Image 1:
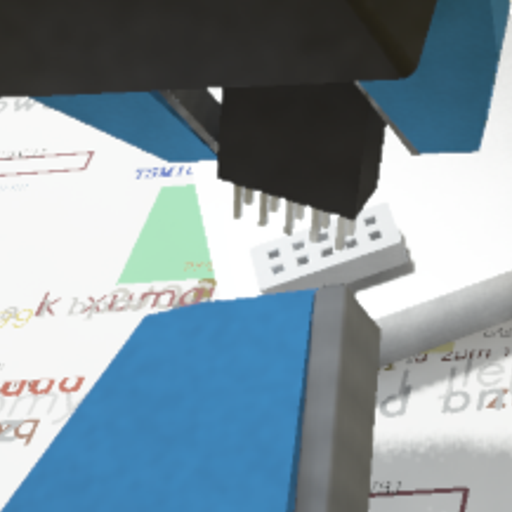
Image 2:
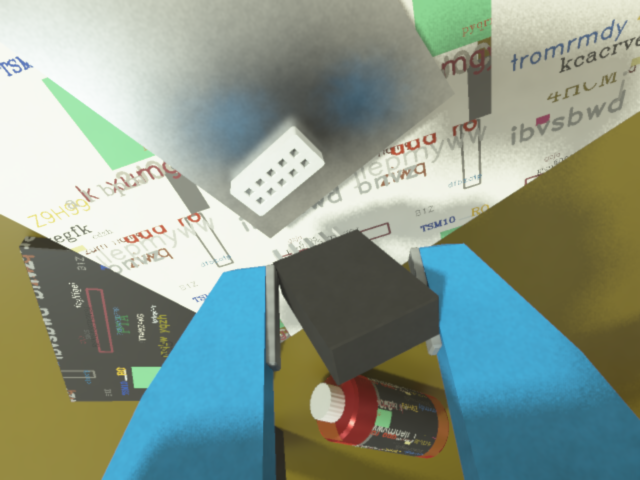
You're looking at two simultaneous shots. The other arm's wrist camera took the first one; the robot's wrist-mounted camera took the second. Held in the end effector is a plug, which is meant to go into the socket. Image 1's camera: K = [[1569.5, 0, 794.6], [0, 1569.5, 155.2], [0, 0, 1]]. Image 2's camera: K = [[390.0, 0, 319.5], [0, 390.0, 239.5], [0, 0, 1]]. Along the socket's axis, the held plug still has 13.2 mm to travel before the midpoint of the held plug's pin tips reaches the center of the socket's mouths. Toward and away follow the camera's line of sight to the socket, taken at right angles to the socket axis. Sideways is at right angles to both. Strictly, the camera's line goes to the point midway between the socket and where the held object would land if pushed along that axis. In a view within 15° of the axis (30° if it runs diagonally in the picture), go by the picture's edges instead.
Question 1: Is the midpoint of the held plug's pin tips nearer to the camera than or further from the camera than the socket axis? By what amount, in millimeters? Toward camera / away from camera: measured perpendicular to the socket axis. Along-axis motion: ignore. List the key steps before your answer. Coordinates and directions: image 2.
Image 2: tip at (306, 246), socket at (277, 178)
Image 1: tip at (294, 225), socket at (325, 244)
Let g be the gap along the axis, d the offset away from image 2's camera, and s the offset to the right in image 2
s ≈ 4.6 mm
In image 2 it looks 15.1 mm out along the axis: 0.53 g + 0.85 d - 0.04 s = 15.1
In image 1 it looks 3.8 mm out along the axis: 0.78 g - 0.48 d - 0.4 s = 3.8
Solving: g = 13.2 mm, d = 9.7 mm
So: 9.7 mm further
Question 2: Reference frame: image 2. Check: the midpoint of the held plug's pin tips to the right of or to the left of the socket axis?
Right
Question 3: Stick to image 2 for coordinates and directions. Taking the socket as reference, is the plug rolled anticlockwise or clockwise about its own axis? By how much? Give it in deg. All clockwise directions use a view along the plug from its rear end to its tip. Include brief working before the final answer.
Across its tip, its midline runs from (274, 259) to (337, 234)
Matched to the socket, that would run from (284, 272) to (329, 220)
So it's rolled about 33° clockwise
So: 33° clockwise
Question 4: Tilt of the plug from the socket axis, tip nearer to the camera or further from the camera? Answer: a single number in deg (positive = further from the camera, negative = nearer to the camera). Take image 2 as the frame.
12
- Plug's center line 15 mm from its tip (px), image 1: (303, 131)
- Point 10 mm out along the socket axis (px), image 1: (304, 192)
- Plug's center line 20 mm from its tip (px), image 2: (350, 296)
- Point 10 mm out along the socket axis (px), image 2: (279, 204)
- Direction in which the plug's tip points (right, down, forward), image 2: [-0.40, -0.42, 0.81]
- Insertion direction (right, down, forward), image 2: [-0.13, -0.65, 0.75]
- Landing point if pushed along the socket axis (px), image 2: (301, 210)
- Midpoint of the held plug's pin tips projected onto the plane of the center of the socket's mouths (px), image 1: (322, 296)
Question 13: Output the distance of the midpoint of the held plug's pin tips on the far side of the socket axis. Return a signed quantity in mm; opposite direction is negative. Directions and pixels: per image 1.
-10.4
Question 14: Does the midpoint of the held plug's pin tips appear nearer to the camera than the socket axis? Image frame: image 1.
Yes
